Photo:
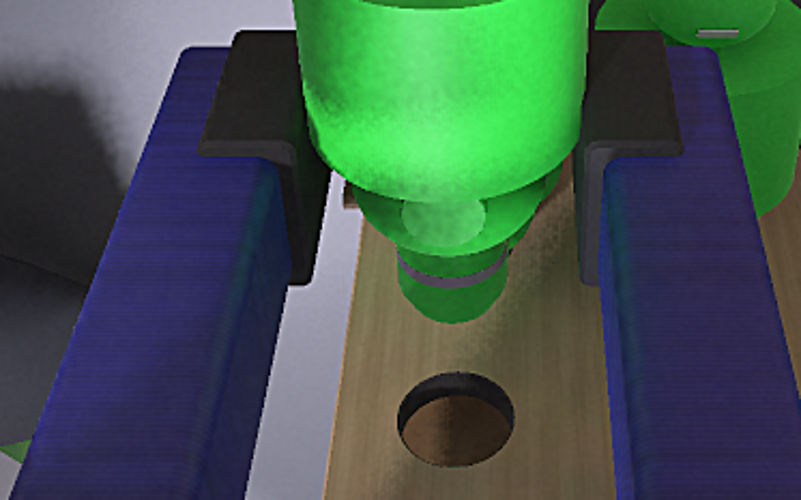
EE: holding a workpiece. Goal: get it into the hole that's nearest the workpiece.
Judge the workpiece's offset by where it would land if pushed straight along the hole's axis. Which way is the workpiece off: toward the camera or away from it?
Away from the camera, 1 mm.
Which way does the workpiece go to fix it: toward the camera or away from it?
Toward the camera, 1 mm.
